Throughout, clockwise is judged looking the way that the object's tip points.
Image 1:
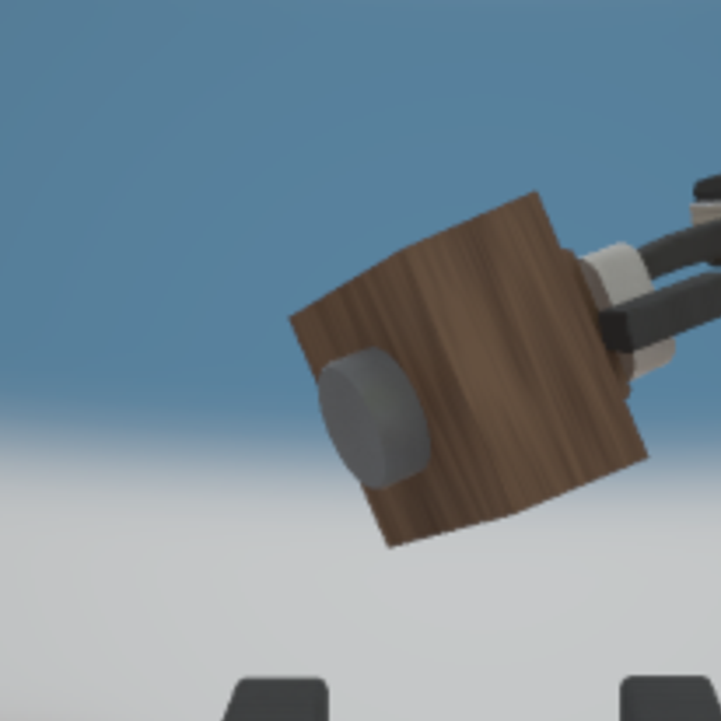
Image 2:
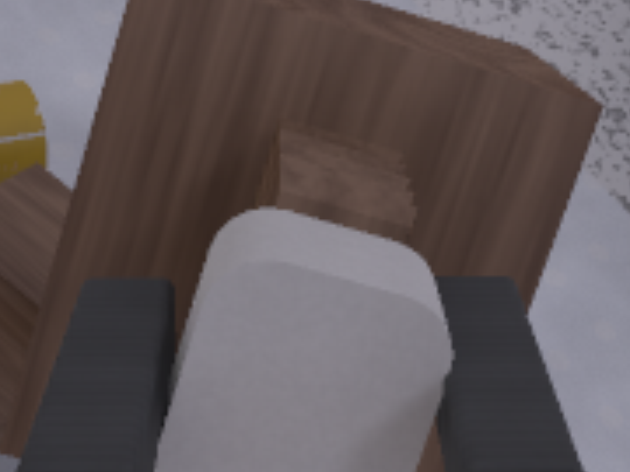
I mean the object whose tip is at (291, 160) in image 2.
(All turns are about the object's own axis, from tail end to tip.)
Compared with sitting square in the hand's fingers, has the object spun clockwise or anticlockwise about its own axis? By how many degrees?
clockwise, 17 deg
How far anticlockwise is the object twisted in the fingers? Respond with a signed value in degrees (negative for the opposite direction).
-17
